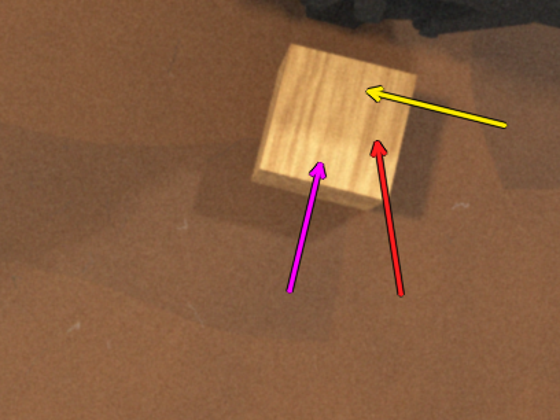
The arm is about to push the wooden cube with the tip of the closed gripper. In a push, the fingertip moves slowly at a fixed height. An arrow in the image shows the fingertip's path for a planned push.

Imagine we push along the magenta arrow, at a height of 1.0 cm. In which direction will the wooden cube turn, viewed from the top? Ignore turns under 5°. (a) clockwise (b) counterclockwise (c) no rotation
c
